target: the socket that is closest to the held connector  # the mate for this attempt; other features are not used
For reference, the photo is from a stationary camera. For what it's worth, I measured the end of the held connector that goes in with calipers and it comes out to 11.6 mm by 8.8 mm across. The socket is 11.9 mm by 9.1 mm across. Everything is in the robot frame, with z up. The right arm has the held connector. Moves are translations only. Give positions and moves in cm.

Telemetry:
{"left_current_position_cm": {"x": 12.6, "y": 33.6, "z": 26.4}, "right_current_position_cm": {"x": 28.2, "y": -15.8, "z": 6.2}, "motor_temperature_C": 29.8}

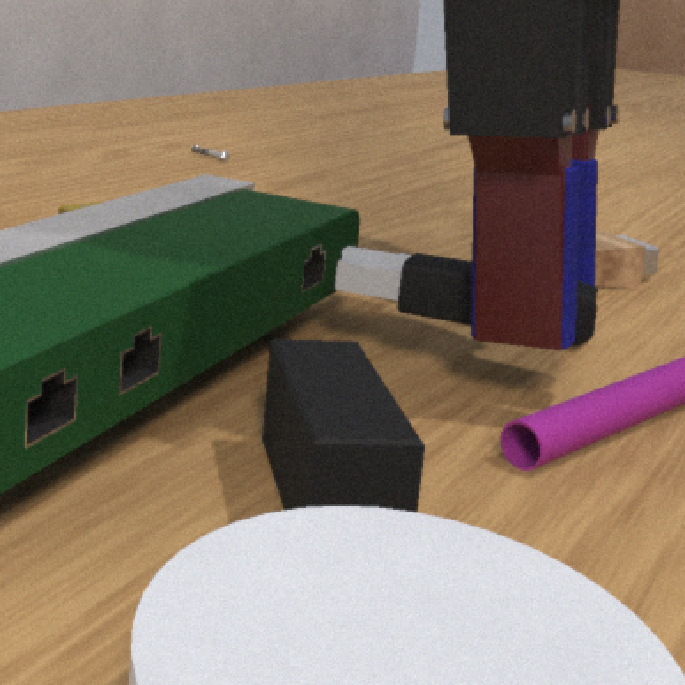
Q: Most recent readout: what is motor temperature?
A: 29.8 C
